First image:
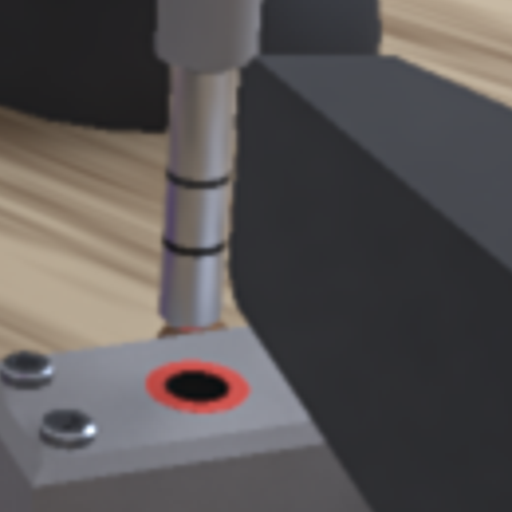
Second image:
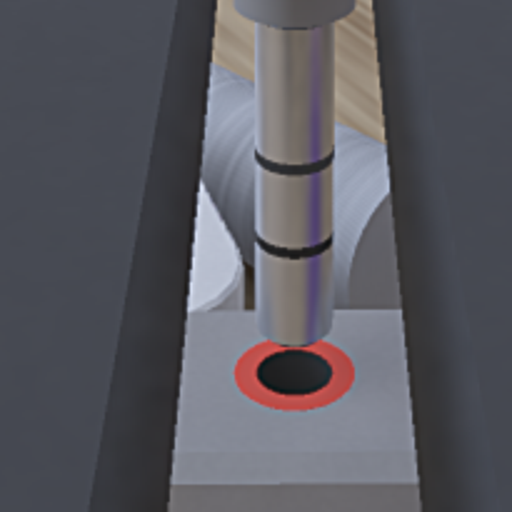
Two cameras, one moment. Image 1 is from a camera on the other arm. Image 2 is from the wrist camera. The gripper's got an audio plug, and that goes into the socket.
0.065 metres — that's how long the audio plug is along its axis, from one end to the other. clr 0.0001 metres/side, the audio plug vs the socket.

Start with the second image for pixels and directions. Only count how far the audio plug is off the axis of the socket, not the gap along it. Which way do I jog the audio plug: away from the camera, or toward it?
away
